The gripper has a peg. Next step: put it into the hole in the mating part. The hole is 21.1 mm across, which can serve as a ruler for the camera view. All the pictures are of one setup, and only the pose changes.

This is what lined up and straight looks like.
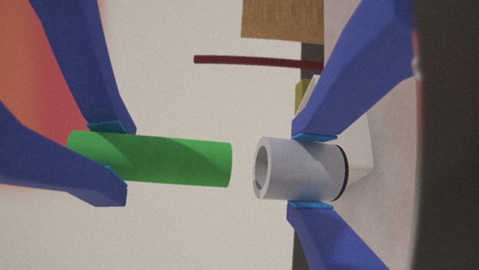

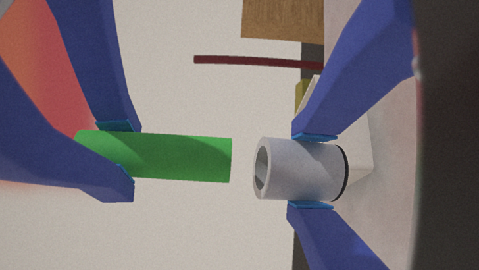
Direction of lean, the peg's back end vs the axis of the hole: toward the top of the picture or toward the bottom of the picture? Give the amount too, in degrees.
down, 1°
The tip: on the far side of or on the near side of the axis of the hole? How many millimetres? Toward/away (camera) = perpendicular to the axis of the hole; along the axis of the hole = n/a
near side, 0.9 mm
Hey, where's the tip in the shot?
(229, 160)
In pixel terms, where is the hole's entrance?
(260, 167)
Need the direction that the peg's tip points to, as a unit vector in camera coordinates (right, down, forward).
[0.98, 0.06, 0.21]
